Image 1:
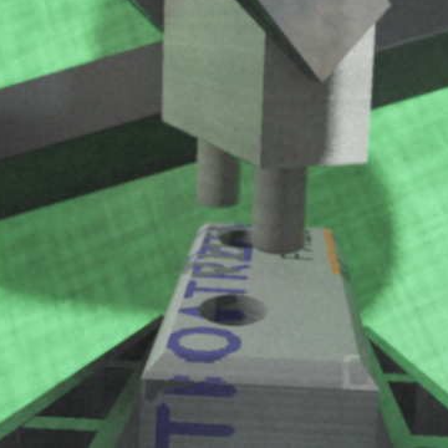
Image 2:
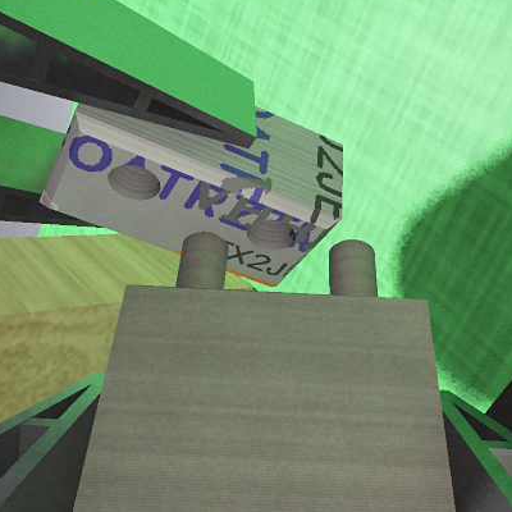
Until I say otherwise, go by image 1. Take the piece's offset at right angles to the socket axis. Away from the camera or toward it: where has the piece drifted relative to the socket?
Away from it
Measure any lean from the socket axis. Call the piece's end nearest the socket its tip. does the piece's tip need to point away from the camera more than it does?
yes
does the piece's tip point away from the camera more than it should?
no
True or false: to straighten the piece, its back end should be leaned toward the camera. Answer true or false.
true
